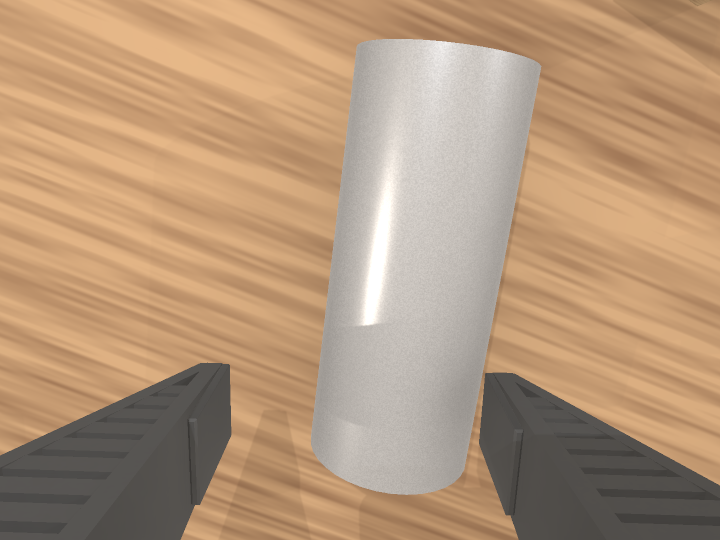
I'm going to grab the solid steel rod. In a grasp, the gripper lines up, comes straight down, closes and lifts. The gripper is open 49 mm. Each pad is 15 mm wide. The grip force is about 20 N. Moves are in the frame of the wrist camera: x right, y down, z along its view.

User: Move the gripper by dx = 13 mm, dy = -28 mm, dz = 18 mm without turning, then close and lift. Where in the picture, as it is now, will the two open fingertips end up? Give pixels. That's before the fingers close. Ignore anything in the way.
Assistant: [306, 258] and [520, 265]

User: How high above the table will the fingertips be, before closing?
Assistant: 12 mm

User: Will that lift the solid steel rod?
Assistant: Yes
